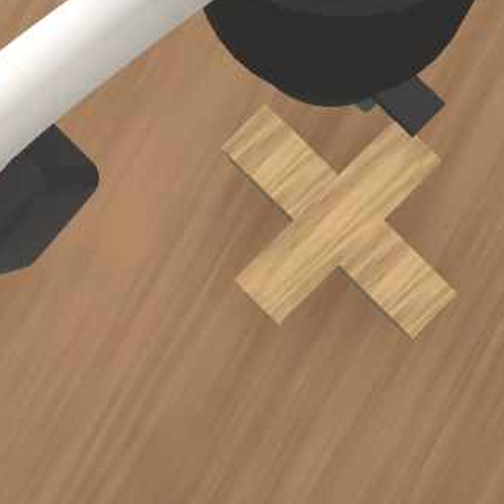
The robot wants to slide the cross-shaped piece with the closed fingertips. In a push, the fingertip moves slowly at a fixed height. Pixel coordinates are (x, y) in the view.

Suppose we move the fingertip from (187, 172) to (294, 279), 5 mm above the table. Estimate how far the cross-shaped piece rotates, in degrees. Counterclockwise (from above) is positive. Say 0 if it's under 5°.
25
